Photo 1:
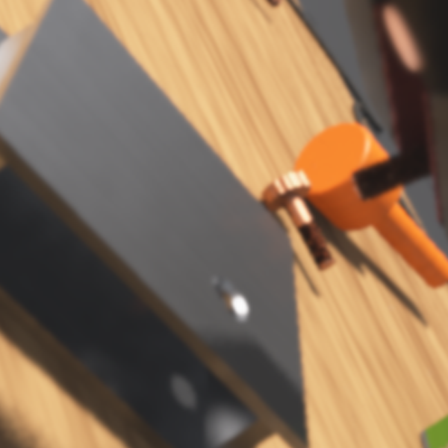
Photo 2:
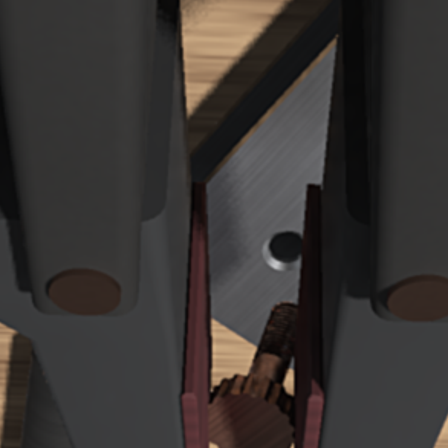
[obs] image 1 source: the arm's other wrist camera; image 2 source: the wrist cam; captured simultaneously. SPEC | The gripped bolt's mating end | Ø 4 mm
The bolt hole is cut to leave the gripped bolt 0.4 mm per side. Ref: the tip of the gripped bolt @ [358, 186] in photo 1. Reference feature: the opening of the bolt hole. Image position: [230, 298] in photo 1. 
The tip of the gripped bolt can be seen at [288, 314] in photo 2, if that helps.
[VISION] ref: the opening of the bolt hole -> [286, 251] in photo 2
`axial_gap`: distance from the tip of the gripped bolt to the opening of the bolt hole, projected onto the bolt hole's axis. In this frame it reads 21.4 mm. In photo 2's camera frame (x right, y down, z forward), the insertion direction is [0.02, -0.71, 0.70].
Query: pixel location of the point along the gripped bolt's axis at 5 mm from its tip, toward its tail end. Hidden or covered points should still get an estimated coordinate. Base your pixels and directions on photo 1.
[399, 170]
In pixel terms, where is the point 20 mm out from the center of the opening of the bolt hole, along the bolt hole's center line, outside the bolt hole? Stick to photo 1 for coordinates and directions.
[370, 207]
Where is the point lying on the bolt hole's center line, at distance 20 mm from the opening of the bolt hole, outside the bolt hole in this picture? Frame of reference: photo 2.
[288, 353]
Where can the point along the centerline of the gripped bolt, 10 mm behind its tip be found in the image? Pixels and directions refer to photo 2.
[268, 372]
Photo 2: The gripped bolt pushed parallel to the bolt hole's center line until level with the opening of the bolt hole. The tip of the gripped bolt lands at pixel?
[287, 205]
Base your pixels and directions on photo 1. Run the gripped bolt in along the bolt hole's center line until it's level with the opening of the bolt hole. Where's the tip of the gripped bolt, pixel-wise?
[202, 289]
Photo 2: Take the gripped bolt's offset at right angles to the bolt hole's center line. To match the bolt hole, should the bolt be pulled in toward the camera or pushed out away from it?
Pushed out
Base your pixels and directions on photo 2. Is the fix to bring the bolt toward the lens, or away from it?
Away from the lens, 7 mm.
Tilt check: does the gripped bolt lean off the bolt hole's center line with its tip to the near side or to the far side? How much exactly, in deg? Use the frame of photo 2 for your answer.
1° to the far side
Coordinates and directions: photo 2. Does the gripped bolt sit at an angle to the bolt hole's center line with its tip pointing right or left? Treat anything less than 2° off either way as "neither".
Right
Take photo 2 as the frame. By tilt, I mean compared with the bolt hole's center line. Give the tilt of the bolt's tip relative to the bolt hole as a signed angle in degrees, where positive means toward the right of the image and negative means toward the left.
+13°
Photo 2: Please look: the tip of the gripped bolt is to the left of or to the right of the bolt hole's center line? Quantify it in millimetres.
0 mm
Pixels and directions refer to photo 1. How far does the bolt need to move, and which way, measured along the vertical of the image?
3 mm toward the bottom
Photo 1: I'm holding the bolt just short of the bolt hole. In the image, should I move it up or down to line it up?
down
